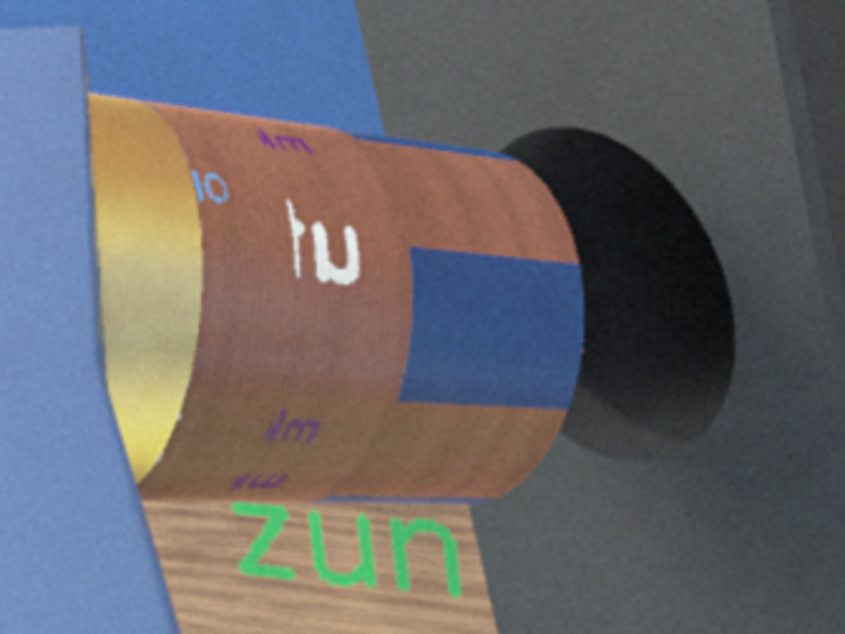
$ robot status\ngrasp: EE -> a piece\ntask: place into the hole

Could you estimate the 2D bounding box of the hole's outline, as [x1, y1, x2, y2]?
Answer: [465, 126, 735, 461]
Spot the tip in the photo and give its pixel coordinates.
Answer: [466, 325]
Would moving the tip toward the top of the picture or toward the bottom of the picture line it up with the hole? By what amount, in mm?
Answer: 2.0 mm down
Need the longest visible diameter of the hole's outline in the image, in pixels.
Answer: 352
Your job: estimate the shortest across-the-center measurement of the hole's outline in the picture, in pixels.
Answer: 245
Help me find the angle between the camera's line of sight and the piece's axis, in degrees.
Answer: 52
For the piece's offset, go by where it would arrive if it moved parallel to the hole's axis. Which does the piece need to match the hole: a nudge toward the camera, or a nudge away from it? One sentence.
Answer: It needs a nudge away from the camera.
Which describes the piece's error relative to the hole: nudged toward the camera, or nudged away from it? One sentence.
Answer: It's nudged toward the camera.
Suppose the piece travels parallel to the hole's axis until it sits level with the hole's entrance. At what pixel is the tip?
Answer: [597, 270]
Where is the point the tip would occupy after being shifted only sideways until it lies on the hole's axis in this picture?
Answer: [459, 352]
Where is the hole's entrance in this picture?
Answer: [589, 296]
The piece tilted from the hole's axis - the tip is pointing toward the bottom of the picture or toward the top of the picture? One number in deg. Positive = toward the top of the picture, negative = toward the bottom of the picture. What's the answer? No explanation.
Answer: -21
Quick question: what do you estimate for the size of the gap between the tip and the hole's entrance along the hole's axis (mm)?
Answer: 18.1
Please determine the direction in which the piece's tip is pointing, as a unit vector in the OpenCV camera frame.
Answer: [0.88, 0.09, 0.48]
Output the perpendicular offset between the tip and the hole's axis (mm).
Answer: 3.3
